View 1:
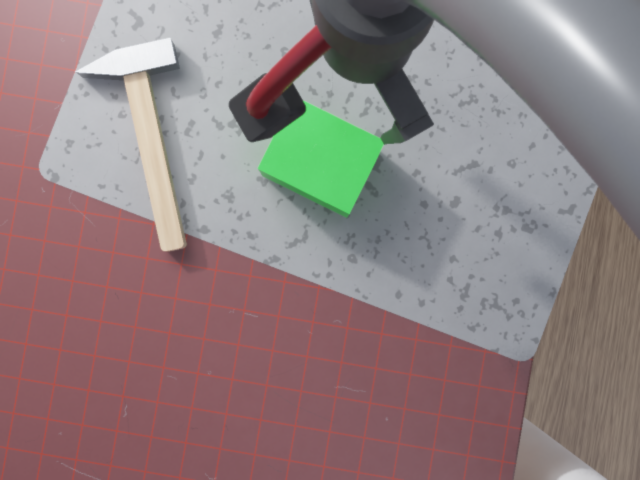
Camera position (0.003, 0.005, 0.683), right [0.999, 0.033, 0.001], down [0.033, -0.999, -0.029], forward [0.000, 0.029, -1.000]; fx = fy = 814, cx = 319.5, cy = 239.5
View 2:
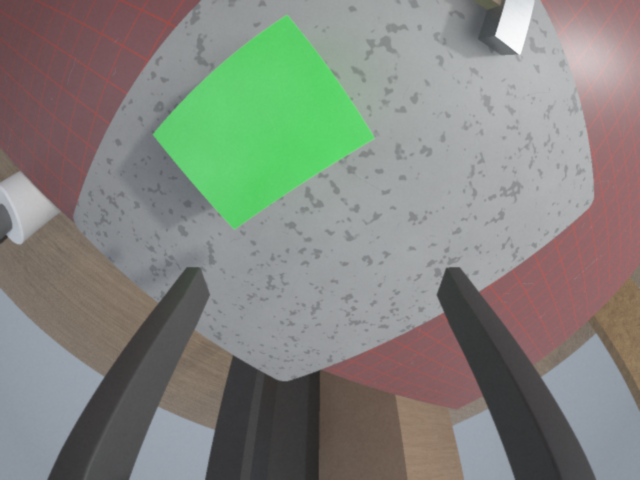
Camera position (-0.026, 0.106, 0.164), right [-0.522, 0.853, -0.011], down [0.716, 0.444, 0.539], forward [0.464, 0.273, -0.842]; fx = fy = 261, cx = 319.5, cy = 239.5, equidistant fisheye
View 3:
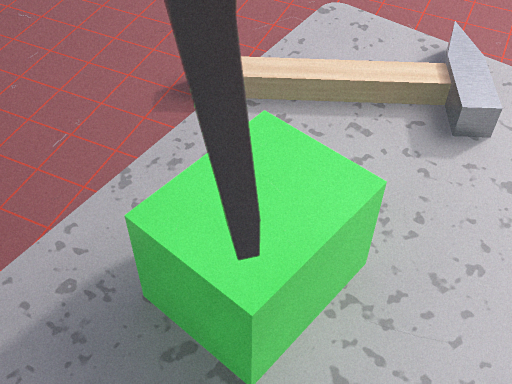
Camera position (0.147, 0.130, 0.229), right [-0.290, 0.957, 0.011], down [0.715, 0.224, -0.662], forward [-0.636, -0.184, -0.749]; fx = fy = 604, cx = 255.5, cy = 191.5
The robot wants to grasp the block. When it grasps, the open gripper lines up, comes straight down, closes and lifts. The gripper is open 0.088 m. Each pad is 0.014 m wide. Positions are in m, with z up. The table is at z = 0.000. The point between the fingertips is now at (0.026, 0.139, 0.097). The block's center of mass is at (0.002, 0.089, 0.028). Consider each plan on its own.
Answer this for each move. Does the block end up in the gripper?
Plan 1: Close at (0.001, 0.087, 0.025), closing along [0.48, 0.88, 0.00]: Yes.
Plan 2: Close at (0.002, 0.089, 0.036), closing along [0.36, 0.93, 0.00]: Yes.
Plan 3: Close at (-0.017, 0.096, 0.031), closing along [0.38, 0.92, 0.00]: Yes.
